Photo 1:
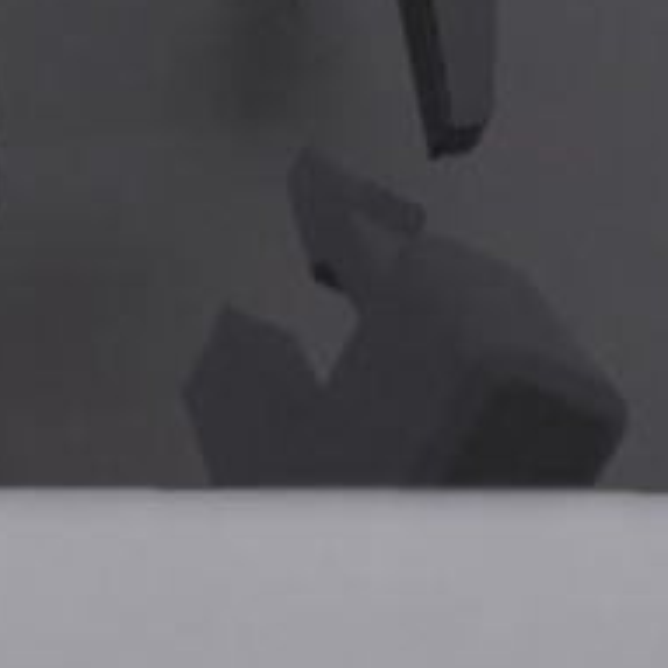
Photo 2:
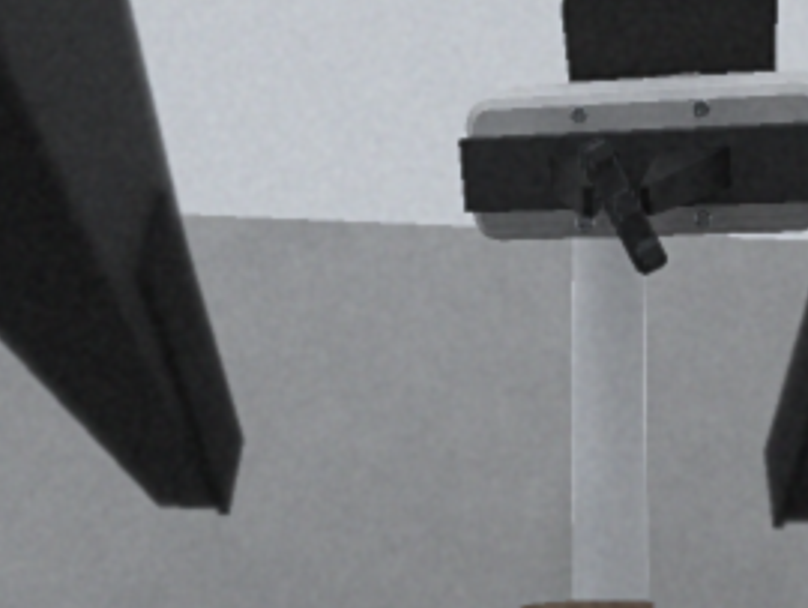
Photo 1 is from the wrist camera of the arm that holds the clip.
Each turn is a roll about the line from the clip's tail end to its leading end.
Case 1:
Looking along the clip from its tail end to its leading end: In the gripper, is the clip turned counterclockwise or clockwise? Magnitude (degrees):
Clockwise, 27°
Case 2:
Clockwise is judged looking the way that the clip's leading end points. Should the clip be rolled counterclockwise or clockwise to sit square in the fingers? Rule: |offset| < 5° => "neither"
Counterclockwise
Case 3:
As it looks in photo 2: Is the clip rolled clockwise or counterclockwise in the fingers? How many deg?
Counterclockwise, 27°
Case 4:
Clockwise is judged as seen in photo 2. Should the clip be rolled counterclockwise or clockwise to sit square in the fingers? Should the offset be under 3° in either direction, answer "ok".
Clockwise
